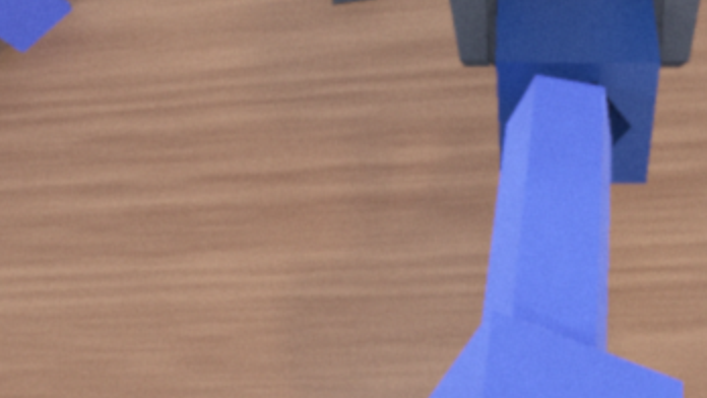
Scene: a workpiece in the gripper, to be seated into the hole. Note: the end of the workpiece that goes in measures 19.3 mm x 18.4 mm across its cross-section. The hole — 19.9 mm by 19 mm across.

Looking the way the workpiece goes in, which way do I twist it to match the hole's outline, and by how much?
Counterclockwise, 27°
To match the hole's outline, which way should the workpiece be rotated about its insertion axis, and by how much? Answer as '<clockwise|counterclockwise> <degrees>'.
counterclockwise 27
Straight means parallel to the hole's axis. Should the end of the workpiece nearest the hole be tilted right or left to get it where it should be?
left
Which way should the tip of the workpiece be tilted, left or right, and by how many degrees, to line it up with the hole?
Left, 4 degrees
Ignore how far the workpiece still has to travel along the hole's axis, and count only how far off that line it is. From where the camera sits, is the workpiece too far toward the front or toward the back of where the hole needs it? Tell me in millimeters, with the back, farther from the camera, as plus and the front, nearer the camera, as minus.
-4.1 mm
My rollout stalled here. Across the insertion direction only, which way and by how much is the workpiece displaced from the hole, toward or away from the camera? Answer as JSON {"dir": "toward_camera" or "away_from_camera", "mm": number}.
{"dir": "toward_camera", "mm": 4.1}
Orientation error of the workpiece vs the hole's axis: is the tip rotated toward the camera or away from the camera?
Away
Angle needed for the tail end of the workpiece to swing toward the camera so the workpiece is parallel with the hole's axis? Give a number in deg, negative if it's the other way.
-2
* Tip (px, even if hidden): [562, 115]
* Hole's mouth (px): [575, 126]
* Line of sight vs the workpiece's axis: 37 degrees
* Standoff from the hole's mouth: 1.8 mm
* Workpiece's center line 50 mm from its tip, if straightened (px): [568, 329]
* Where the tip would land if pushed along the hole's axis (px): [562, 109]
